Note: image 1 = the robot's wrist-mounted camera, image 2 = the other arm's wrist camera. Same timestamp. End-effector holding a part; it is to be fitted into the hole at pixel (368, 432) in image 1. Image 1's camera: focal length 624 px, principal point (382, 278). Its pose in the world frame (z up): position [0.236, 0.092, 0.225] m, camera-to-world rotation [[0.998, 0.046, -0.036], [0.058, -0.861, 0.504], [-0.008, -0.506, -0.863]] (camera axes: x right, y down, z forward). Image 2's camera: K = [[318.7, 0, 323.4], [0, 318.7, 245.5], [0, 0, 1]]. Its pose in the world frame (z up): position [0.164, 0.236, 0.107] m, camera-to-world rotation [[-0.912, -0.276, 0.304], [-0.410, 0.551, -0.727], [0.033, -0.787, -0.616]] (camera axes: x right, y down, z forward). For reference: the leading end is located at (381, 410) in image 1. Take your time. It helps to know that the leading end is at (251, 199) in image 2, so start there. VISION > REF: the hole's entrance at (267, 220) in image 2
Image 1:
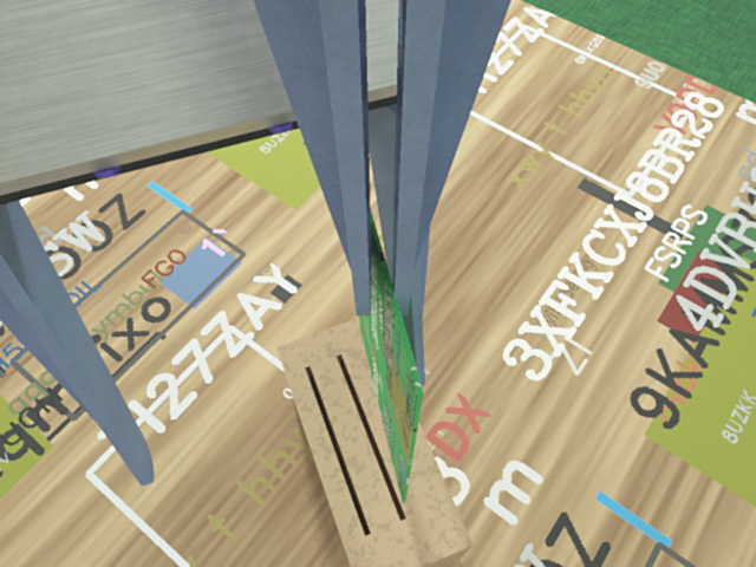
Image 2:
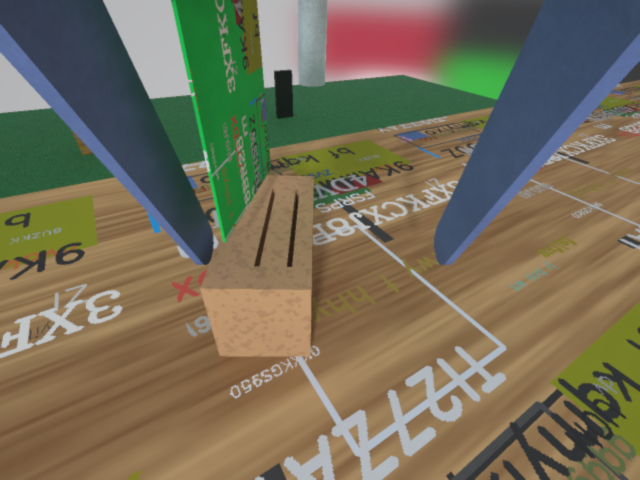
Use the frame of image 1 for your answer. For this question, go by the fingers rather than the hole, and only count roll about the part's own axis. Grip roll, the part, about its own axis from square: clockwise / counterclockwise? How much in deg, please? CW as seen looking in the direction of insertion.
Counterclockwise, 13°

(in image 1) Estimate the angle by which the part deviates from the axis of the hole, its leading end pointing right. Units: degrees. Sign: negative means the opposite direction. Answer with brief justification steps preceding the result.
Leading end at (381, 410)
50 mm back along its center line: (380, 338)
If it were straight, that would be at (379, 338)
The difference has a component of 1.9 px right
At about 4.42 px/mm, that's 1.9 / 4.42 = 0.4 mm
Its top leans asin(0.4 / 50) = 0° that way
Answer: 0

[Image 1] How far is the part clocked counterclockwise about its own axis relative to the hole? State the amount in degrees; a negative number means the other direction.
-8

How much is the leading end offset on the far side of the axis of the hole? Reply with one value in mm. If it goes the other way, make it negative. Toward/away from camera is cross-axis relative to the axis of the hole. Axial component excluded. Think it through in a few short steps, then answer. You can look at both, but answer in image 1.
Image 1: leading end at (381, 410), hole at (368, 432)
Image 2: leading end at (251, 199), hole at (267, 220)
Let g be the gap along the axis, d the offset away from image 1's camera, and s the offset to the right in image 1
s ≈ 4.1 mm
In image 1 it looks 5.9 mm out along the axis: 0.29 g + 0.96 d - 0.03 s = 5.9
In image 2 it looks 8.3 mm out along the axis: 0.84 g - 0.48 d + 0.26 s = 8.3
Solving: g = 10.4 mm, d = 3.1 mm
Answer: 3.1

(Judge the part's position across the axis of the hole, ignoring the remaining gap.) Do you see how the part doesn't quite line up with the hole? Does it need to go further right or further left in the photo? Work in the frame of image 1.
It needs to go further left.

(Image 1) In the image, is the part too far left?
No
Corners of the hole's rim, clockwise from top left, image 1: (336, 357), (342, 355), (405, 516), (399, 519)
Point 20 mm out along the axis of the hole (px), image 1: (367, 411)
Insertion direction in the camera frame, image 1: [0.01, 0.51, 0.86]
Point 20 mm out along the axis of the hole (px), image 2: (262, 174)
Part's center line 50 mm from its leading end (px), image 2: (230, 41)
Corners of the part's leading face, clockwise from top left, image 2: (268, 170), (270, 170), (227, 240), (224, 239)
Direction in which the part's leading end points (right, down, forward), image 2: [-0.02, 0.79, 0.62]
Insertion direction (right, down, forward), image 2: [-0.03, 0.79, 0.62]
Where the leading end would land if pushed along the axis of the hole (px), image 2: (254, 222)
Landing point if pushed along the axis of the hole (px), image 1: (381, 421)
